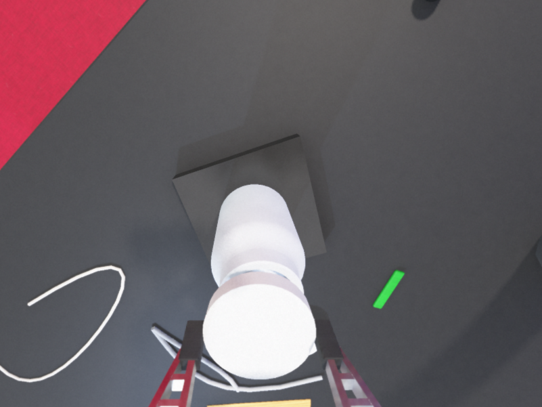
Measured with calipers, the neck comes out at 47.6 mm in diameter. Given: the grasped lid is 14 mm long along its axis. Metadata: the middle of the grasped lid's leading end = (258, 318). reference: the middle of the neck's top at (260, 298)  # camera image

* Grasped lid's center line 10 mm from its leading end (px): (258, 330)
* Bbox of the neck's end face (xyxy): [219, 263, 302, 329]
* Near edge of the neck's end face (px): (258, 263)
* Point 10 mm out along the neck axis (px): (261, 310)
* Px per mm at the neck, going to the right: 1.8
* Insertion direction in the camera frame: [0.00, -0.46, 0.89]
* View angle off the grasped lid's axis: 33.7°
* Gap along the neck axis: 14 mm
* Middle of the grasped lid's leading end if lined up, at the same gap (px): (262, 315)
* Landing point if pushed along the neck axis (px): (257, 301)
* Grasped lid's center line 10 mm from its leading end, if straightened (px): (259, 332)

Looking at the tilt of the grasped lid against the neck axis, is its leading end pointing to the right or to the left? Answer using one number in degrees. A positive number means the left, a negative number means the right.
-1.3

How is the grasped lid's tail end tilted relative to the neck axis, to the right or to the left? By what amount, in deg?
Left, 1.3°

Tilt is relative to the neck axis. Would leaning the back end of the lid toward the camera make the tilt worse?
Yes

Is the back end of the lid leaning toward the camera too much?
Yes
